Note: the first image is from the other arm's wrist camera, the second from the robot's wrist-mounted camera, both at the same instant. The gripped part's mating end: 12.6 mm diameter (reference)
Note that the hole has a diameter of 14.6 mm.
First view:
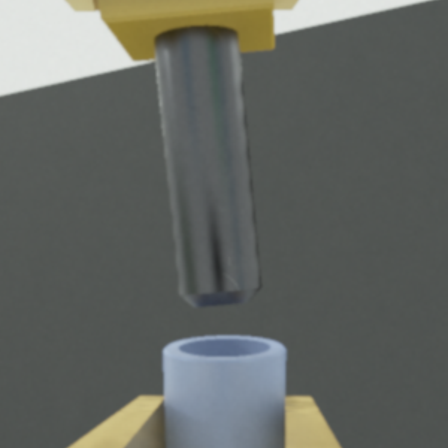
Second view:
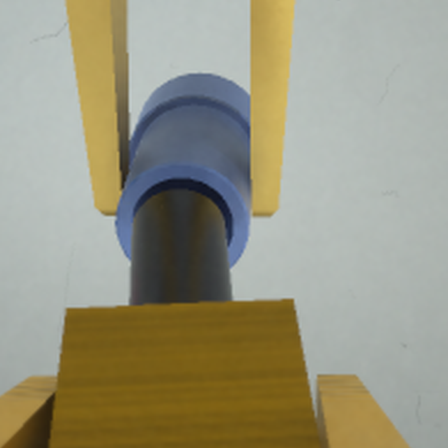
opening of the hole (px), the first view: [224, 347]
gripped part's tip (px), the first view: [221, 303]
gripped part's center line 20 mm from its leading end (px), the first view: [209, 171]
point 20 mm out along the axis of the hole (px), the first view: [223, 219]
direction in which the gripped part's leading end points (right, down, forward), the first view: [0.09, 0.99, 0.07]
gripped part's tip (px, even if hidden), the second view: [178, 224]
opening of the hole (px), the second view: [182, 226]
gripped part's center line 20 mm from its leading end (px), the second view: [181, 300]
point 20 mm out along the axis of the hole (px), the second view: [169, 284]
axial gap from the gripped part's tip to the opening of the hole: 7 mm
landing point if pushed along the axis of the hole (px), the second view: [182, 205]
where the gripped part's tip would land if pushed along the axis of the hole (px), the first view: [222, 351]
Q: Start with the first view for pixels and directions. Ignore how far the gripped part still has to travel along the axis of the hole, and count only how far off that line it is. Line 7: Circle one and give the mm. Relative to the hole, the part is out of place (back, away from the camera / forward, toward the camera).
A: Forward, toward the camera, 3 mm
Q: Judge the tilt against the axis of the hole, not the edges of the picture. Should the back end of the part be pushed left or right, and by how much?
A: Right, 5°
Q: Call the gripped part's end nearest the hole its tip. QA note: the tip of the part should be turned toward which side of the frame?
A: Left
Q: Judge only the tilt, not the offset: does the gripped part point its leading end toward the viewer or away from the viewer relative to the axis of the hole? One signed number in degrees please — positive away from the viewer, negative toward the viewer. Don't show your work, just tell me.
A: -6
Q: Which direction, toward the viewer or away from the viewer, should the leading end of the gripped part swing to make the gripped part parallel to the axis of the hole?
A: away
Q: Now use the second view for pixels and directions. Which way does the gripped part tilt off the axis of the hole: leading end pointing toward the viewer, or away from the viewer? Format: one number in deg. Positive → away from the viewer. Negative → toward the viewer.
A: -4
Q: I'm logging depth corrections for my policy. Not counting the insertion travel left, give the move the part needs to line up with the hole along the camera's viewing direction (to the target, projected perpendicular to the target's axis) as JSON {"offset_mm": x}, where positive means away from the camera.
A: {"offset_mm": 3}
